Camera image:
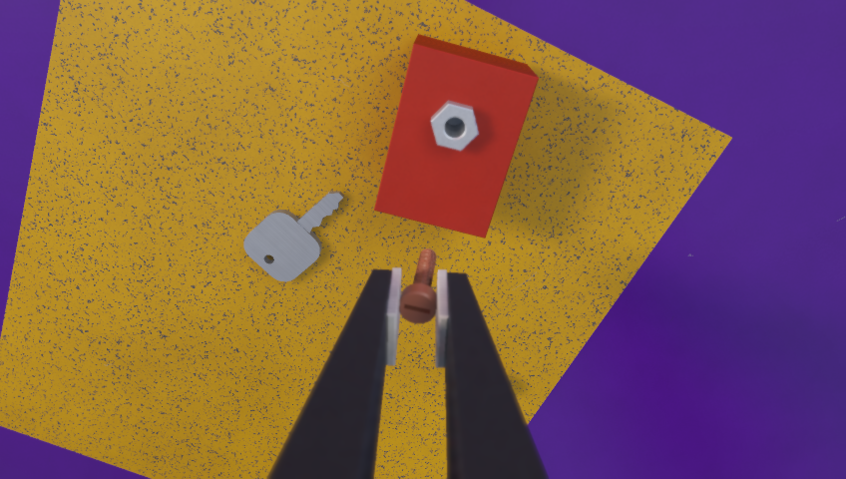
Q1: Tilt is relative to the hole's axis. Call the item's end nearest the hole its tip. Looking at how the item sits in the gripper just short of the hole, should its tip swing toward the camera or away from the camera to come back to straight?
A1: Its tip should swing 2° away from the camera.

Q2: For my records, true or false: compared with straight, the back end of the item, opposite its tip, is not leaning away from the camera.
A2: False

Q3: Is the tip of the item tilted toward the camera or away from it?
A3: toward

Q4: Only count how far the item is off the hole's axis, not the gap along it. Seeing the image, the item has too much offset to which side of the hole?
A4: The left

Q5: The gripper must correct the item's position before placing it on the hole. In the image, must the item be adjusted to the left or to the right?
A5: To the right

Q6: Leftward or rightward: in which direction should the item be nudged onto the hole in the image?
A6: Rightward

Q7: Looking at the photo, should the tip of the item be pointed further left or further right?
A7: It should be pointed further left.

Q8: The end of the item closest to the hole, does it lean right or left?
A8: It leans right.

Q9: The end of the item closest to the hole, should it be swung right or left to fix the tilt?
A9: It should be swung left.

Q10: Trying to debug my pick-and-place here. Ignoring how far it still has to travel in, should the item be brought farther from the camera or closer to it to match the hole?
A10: Closer
